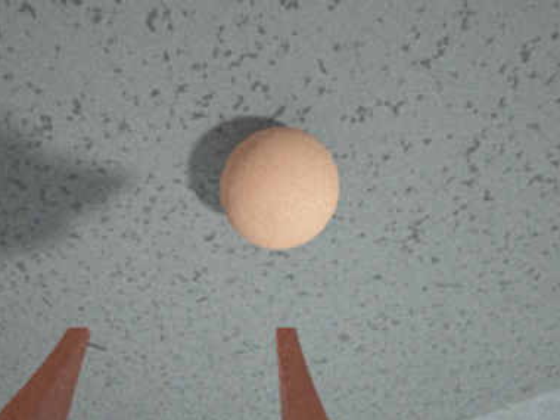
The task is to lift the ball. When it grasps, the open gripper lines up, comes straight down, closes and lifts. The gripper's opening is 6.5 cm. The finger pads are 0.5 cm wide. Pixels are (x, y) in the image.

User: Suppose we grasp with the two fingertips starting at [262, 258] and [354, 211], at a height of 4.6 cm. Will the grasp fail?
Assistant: Yes.
